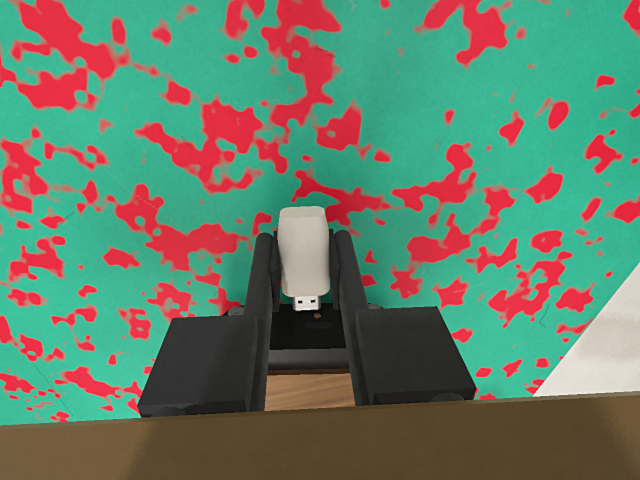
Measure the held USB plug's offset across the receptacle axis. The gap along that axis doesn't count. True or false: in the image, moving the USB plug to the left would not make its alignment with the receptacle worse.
False
